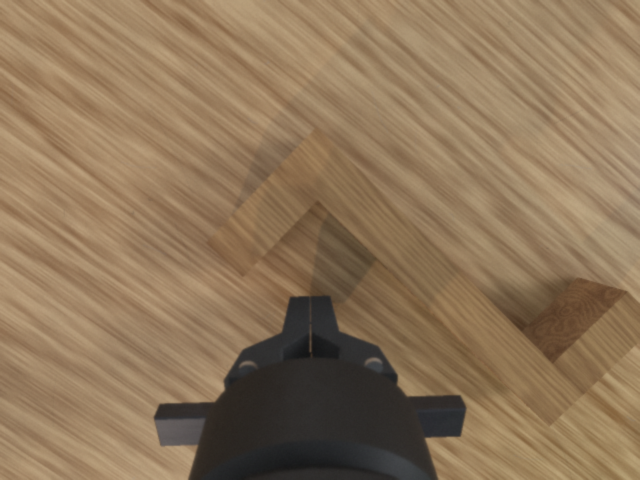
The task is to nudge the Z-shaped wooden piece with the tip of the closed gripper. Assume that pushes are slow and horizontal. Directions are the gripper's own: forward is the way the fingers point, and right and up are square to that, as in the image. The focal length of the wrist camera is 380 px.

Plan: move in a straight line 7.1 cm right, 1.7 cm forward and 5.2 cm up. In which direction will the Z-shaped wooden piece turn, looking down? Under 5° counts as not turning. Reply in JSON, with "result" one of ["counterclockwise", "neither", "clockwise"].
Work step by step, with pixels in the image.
The push goes from (310, 319) to (478, 187).
In the image, it goes mostly right.
The center of mass is at (427, 277).
The push's line passes above the center of mass.
Pushing right, above the center of mass, turns it clockwise.
Answer: {"result": "clockwise"}
